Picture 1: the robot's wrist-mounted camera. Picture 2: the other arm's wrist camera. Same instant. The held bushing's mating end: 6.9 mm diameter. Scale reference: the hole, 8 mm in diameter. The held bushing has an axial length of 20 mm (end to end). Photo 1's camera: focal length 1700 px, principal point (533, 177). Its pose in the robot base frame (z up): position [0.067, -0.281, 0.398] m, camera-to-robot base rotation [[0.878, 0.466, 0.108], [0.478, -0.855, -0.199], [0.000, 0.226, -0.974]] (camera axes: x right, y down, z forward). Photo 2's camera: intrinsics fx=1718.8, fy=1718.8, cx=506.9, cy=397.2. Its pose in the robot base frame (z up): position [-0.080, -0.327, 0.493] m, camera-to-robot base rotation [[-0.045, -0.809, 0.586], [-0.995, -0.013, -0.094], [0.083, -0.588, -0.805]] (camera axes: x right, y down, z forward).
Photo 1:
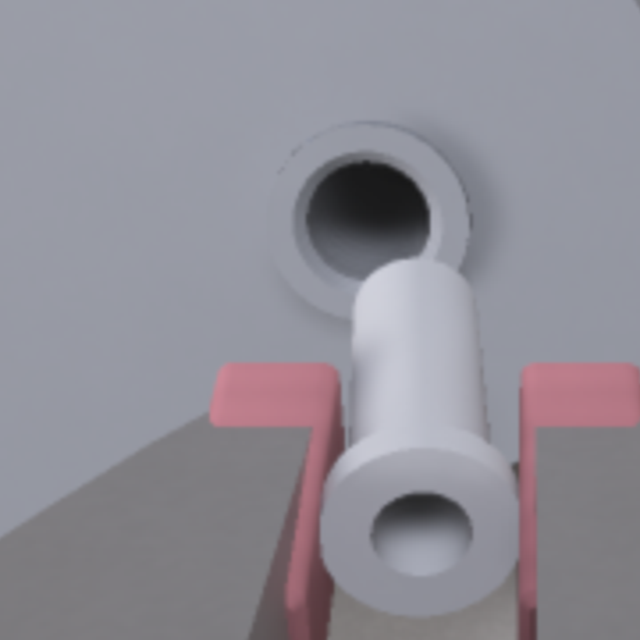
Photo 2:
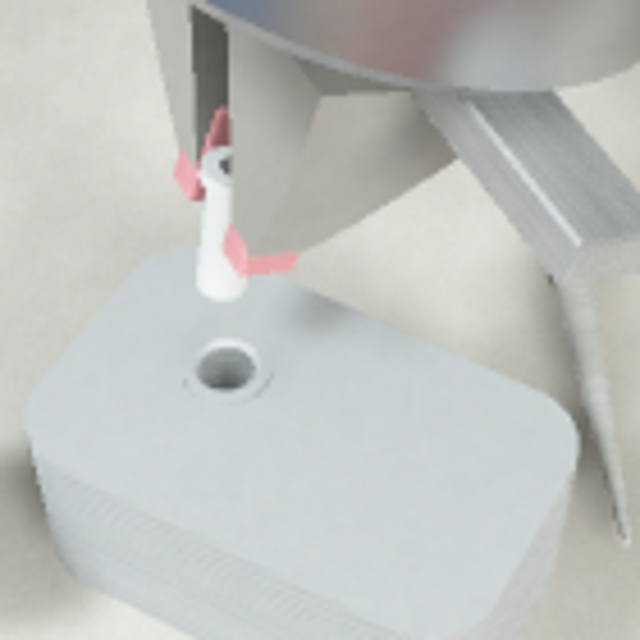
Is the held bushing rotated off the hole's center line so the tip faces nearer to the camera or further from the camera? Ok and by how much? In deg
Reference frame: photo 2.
9° nearer
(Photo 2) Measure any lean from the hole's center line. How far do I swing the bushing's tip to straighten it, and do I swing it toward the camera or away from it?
9°, away from the camera
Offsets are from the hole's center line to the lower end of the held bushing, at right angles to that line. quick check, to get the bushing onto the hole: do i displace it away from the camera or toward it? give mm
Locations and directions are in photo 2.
toward the camera, 4 mm
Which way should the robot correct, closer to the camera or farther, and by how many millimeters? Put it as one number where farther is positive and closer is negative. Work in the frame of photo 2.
-4 mm
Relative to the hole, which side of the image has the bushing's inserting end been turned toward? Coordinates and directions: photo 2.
Left
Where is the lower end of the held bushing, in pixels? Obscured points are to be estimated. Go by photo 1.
(415, 312)
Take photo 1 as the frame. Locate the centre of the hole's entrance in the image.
(367, 224)
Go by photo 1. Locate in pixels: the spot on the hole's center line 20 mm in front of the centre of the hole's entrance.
(331, 321)
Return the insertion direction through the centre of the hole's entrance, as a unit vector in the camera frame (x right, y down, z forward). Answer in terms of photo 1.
[0.00, -0.23, 0.97]
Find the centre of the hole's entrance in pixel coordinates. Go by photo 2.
(226, 365)
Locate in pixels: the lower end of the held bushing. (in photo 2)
(220, 283)
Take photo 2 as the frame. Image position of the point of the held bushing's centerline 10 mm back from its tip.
(228, 228)
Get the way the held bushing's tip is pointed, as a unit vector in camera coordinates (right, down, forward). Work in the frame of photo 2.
[-0.22, 0.71, 0.67]
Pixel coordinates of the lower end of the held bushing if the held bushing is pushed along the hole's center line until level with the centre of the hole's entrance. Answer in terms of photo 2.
(225, 341)
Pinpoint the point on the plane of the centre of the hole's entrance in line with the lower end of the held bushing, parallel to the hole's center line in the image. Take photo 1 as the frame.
(429, 249)
